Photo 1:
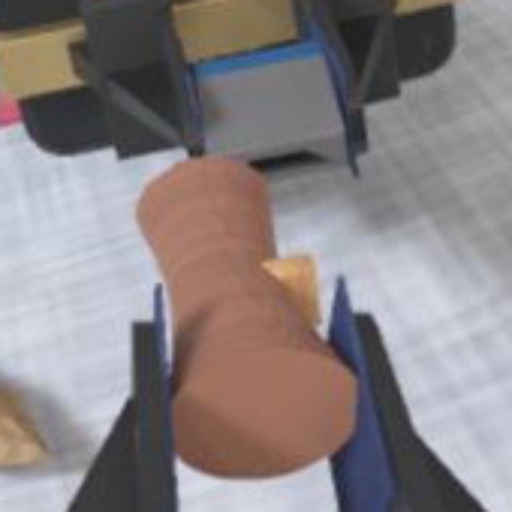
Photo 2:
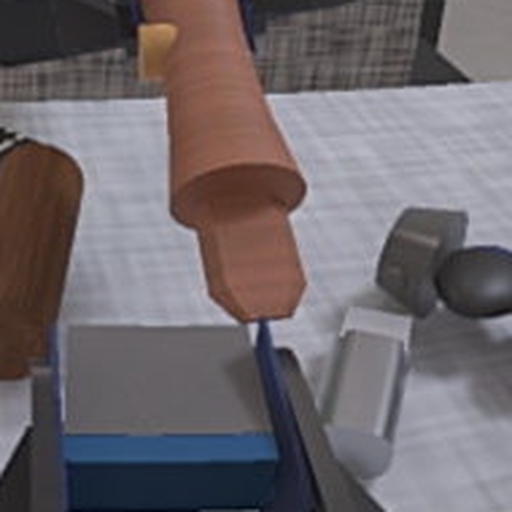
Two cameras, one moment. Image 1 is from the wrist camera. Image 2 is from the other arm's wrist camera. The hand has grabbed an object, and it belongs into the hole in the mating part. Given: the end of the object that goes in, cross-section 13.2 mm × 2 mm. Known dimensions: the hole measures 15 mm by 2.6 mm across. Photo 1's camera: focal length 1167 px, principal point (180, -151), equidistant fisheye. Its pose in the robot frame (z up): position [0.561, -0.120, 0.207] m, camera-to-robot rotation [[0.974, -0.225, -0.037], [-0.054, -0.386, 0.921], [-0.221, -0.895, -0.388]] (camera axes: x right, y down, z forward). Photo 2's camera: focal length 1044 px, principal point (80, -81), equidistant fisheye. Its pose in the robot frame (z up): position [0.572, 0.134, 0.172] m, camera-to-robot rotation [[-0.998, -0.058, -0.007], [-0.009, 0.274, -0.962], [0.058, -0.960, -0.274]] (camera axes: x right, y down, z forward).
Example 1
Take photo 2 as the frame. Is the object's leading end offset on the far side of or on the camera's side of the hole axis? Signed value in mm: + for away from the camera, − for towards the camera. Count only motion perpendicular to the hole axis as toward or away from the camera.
-1.2
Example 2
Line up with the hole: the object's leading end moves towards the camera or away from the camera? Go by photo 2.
Away
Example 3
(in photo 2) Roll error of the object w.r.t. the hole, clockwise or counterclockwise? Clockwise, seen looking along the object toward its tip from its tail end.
Clockwise
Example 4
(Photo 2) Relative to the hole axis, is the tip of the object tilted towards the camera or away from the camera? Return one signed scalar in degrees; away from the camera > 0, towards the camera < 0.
22
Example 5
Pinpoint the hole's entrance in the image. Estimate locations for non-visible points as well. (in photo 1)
(279, 163)
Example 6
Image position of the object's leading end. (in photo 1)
(191, 162)
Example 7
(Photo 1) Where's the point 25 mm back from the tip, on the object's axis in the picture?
(207, 219)
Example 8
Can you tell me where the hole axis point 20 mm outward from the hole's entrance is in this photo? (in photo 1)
(297, 249)
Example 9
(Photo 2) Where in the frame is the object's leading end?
(266, 319)
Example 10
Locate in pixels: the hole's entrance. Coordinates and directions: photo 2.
(156, 349)
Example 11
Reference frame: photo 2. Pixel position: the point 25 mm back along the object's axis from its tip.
(232, 175)
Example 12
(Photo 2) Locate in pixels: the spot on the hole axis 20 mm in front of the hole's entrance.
(148, 267)
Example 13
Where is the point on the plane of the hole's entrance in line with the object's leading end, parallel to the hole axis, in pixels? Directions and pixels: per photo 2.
(267, 321)
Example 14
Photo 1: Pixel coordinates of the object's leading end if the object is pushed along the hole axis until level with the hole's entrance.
(191, 160)
